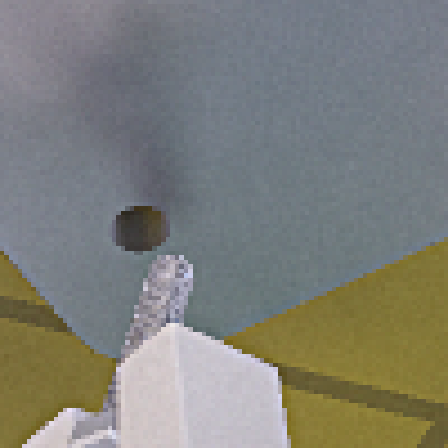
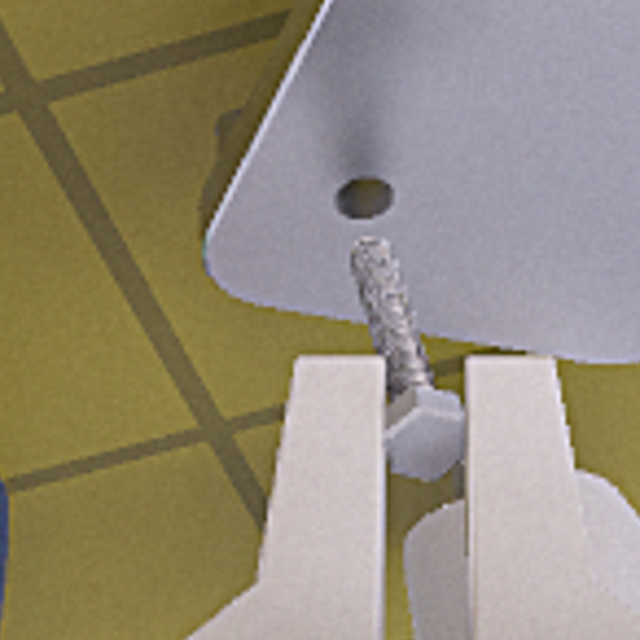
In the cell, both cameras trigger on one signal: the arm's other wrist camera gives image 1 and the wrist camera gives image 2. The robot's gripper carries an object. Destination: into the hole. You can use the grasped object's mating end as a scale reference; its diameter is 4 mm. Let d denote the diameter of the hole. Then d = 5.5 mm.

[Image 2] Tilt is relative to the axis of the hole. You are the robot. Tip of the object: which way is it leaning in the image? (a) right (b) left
b
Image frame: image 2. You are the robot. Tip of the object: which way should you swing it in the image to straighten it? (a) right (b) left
a
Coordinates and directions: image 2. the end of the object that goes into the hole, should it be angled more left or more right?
right
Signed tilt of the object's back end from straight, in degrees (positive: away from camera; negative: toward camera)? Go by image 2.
-18°
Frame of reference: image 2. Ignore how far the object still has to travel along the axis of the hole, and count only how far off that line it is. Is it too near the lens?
No
